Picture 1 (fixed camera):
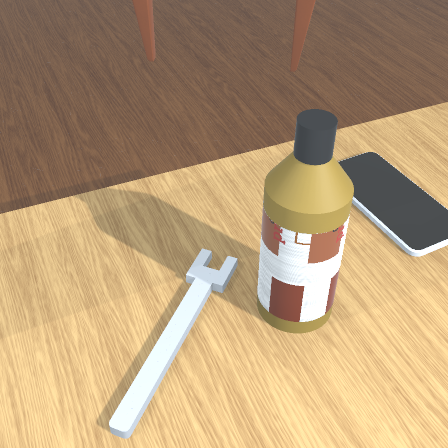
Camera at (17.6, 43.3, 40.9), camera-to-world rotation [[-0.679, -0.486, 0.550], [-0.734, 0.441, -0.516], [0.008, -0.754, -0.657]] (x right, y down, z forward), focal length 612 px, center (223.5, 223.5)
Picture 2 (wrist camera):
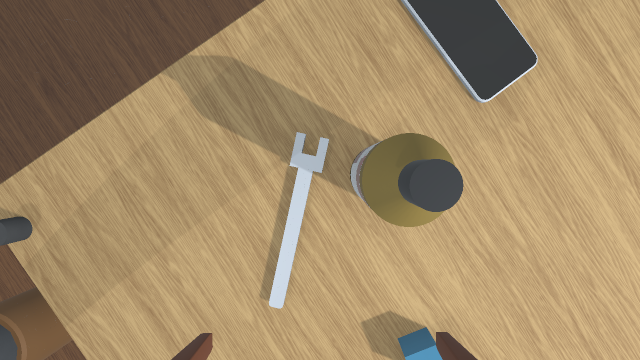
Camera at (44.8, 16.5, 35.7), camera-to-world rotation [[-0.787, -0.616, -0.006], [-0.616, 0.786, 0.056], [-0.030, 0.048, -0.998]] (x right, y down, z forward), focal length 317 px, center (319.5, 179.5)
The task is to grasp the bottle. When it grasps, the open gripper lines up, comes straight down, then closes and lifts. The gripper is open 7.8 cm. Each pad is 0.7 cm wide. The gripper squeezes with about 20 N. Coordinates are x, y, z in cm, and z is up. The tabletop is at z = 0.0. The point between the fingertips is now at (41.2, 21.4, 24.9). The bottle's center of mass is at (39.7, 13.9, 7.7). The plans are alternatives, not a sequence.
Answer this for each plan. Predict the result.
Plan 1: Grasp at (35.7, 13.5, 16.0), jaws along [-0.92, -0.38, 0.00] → A finger hits the bottle on the way in.
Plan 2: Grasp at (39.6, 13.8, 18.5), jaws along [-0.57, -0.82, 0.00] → It's held firmly, and lifts cleanly.
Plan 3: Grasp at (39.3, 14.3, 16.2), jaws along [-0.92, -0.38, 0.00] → It's held firmly, and lifts cleanly.
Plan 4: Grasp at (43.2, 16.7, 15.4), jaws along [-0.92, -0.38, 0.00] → A finger hits the bottle on the way in.
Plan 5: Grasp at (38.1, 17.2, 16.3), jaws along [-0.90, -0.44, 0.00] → The fingers miss it, and close on air.
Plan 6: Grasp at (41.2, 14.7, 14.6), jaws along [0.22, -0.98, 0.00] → It slips out of the fingers as they lift.
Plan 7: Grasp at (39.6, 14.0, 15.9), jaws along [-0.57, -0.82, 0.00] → It's held firmly, and lifts cleanly.
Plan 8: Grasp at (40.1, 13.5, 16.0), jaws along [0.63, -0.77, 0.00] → It's held firmly, and lifts cleanly.
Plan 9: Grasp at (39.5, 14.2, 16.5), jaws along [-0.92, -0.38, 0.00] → It's held firmly, and lifts cleanly.
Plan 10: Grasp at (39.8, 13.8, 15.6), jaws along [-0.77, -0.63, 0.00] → It's held firmly, and lifts cleanly.
